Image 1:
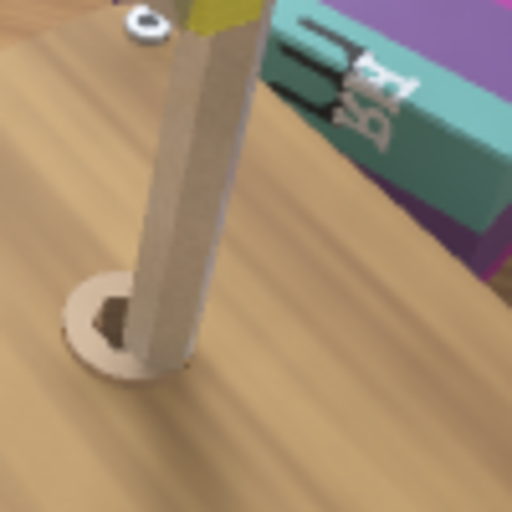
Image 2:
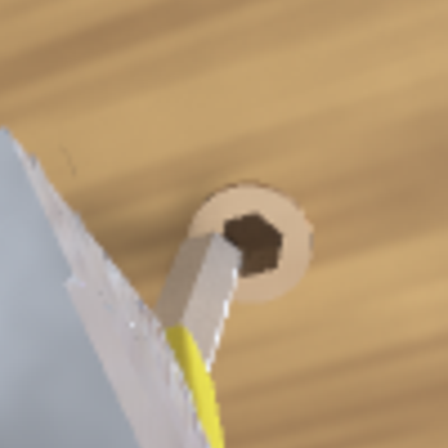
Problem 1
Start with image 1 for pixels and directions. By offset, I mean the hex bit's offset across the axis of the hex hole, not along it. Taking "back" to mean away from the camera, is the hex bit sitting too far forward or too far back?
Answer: too far forward
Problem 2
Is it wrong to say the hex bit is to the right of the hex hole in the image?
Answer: No
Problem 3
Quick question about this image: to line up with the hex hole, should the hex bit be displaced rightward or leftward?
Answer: It should be displaced leftward.
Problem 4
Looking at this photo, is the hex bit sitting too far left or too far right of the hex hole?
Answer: It's sitting too far right.
